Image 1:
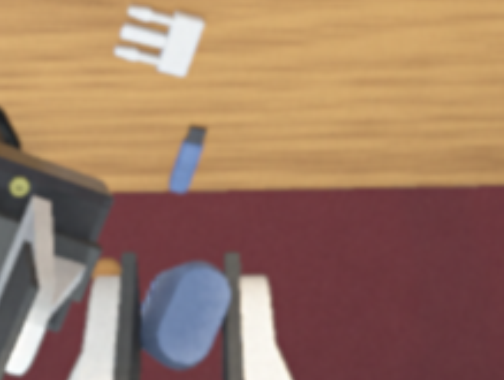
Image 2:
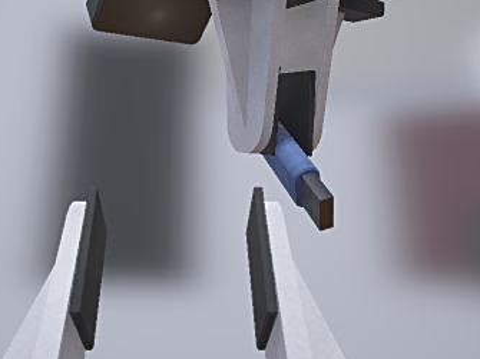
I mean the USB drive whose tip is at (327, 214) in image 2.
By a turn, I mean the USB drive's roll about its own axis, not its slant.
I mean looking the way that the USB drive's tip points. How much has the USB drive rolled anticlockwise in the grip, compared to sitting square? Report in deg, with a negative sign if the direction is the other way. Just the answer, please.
-24.9
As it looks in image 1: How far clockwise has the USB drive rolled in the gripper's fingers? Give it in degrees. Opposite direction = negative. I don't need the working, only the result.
24.9
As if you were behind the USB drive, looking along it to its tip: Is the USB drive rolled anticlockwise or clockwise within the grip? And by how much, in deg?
Clockwise, 24.9°
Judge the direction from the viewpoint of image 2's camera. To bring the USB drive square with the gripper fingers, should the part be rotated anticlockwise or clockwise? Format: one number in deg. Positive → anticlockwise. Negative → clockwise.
-24.9
